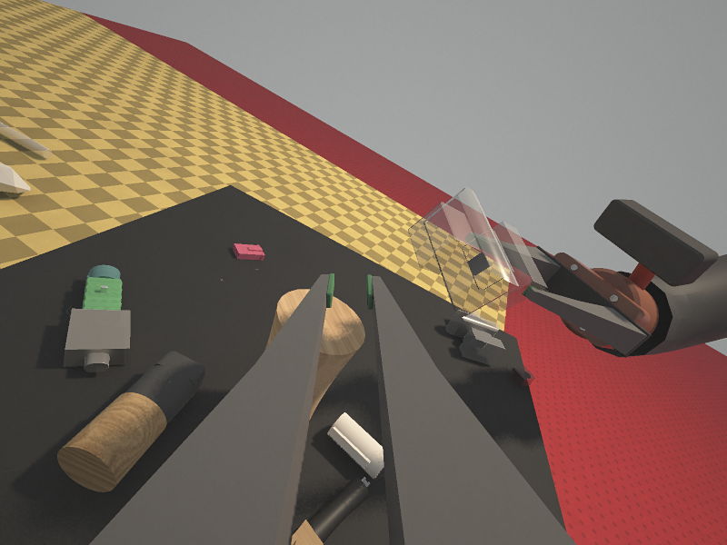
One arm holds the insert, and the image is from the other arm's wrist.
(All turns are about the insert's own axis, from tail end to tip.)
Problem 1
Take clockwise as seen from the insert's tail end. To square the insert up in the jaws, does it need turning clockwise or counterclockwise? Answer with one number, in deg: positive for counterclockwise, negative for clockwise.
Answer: -19
